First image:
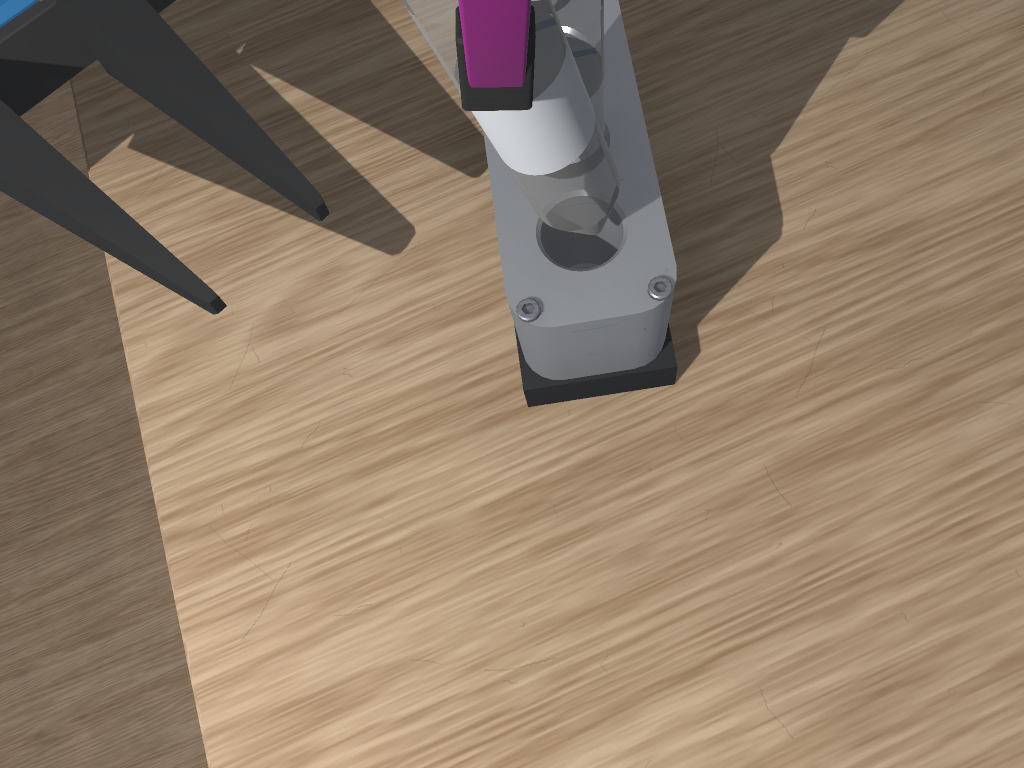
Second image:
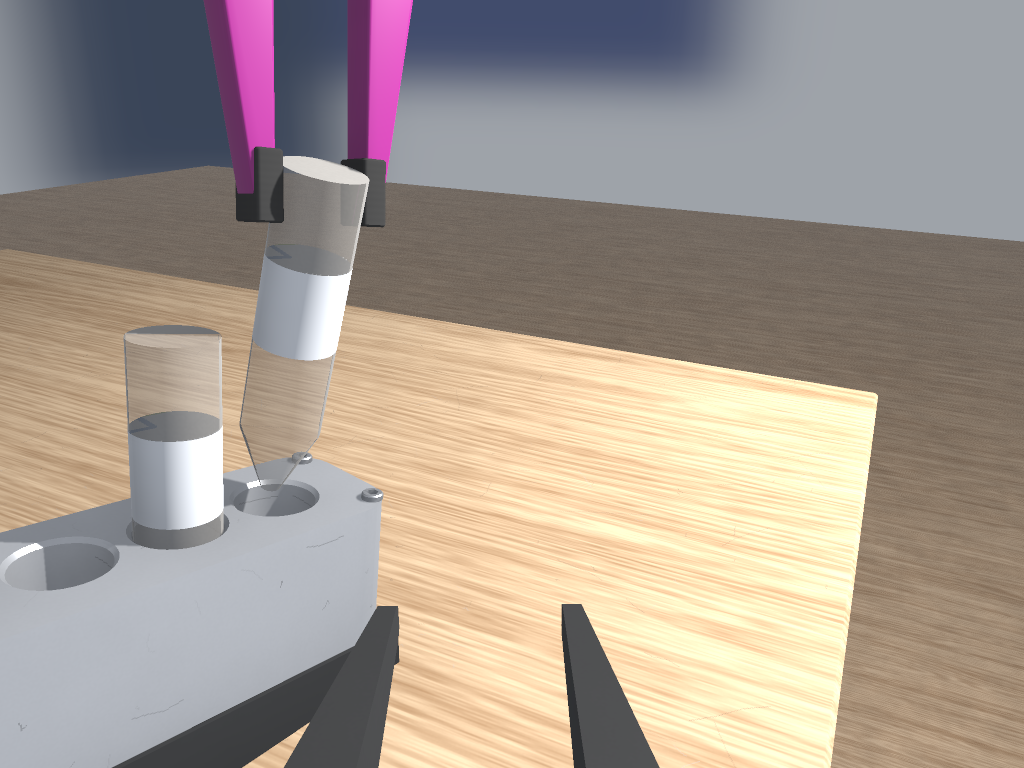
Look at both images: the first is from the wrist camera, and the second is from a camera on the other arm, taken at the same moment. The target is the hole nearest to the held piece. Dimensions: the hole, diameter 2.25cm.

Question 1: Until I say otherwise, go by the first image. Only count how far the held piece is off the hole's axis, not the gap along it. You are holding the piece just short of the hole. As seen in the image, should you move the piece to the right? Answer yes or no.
No
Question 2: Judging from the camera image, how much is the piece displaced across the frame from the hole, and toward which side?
3.3 mm toward the right
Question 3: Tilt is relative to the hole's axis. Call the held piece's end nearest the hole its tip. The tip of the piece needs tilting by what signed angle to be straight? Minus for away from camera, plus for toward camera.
+2°
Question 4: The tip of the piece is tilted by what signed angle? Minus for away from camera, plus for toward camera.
-2°
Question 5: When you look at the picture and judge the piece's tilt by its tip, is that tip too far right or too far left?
The tip is too far right.
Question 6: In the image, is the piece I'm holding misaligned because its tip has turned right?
Yes
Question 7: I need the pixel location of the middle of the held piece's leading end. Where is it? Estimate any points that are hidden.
[593, 225]
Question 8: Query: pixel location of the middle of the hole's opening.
[581, 229]
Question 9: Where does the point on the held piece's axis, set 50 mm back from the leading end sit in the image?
[539, 118]
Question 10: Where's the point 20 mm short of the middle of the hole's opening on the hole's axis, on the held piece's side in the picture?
[578, 189]
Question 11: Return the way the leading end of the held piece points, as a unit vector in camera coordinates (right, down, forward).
[0.32, 0.26, 0.91]
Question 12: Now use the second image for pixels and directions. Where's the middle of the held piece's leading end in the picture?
[270, 485]
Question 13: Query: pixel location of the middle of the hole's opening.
[275, 496]
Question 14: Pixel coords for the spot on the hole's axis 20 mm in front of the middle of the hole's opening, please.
[275, 431]
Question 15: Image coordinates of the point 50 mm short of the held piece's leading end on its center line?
[297, 328]
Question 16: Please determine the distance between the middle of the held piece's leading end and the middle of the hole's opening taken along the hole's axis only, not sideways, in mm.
2.1 mm
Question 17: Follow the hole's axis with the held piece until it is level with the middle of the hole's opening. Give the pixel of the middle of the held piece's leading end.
[270, 492]
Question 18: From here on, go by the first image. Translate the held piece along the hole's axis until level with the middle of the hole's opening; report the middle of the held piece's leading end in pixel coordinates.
[593, 229]
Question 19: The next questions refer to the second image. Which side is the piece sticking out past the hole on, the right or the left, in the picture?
left
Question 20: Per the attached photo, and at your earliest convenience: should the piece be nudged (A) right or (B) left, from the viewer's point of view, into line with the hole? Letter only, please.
A
